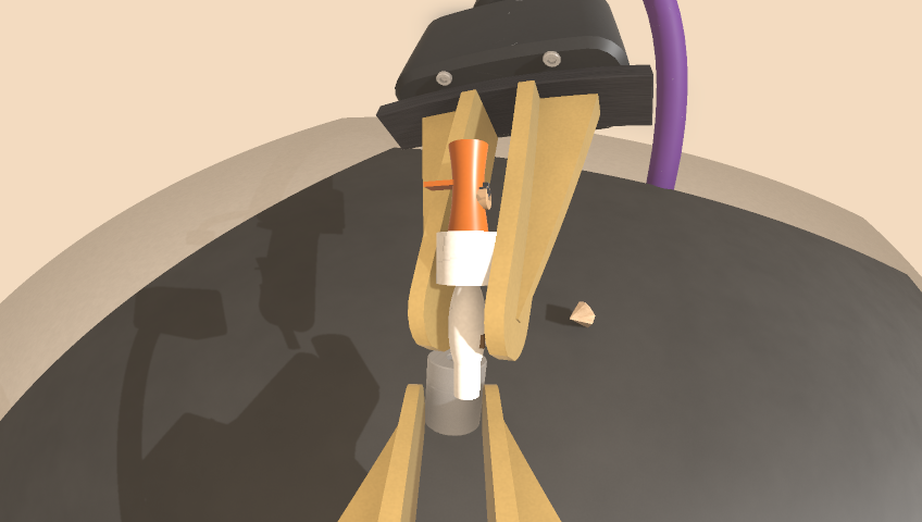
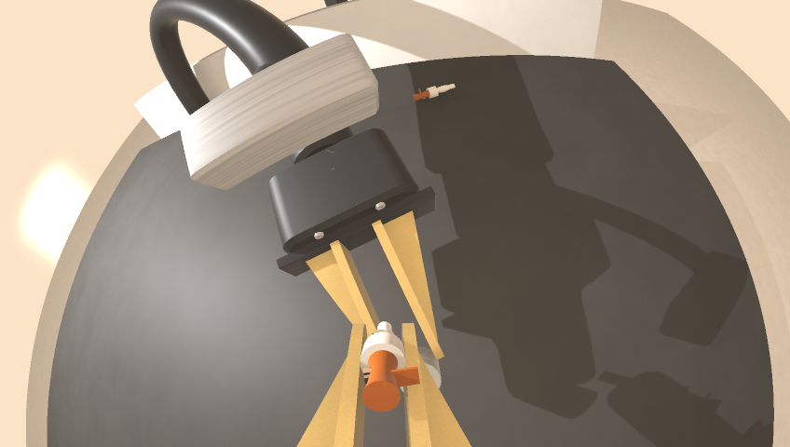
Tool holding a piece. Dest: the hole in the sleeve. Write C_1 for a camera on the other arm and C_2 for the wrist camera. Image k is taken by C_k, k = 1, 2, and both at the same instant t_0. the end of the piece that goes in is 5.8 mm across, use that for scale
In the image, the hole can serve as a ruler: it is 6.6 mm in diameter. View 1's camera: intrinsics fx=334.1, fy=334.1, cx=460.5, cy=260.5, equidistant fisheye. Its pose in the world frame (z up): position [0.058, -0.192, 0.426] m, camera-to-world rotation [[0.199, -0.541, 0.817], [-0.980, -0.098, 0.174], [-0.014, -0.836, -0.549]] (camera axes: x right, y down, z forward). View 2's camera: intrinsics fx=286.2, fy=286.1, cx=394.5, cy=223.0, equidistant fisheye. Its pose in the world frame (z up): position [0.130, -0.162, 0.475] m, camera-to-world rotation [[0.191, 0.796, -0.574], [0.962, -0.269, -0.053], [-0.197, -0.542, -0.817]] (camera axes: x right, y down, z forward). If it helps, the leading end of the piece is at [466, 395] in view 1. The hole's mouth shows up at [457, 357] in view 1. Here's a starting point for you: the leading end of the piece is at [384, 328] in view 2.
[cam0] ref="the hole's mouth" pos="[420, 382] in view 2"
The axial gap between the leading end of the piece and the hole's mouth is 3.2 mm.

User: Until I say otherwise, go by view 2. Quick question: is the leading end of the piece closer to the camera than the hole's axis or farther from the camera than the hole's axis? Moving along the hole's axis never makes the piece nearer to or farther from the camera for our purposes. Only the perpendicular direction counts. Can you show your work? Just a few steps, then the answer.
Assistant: View 2: tip at [384, 328], hole at [420, 382]
View 1: tip at [466, 395], hole at [457, 357]
Let g be the gap along the axis, d the offset away from view 2's camera, and s the offset to the right in view 2
s ≈ -18.5 mm
In view 2 it looks -22.2 mm out along the axis: 0.43 g + 0.89 d + 0.15 s = -22.2
In view 1 it looks -8.4 mm out along the axis: 0.92 g + 0.32 d + 0.21 s = -8.4
Solving: g = 3.2 mm, d = -23.4 mm
Answer: closer

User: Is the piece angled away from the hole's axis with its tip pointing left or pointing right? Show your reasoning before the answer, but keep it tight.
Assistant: Tip at [384, 328]
50 mm back along its center line: [381, 386]
If it were straight, that would be at [360, 378]
The difference has a component of 22.7 px right
At about 4.14 px/mm, that's 22.7 / 4.14 = 5.5 mm
Its rear end leans asin(5.5 / 50) = 6° that way, so its tip points left
Answer: left

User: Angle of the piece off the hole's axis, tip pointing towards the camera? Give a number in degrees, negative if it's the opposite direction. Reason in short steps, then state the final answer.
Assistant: If it were straight, the piece would be seen about 16° from end-on
It's seen about 17° from end-on
Its rear end leans 17 - 16 = 1° farther from the camera, so its tip points closer to the camera
Answer: 1
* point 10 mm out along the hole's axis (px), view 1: [460, 327]
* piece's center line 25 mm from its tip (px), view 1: [467, 284]
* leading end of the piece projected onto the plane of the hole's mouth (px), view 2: [385, 326]
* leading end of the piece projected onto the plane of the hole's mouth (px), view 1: [465, 406]
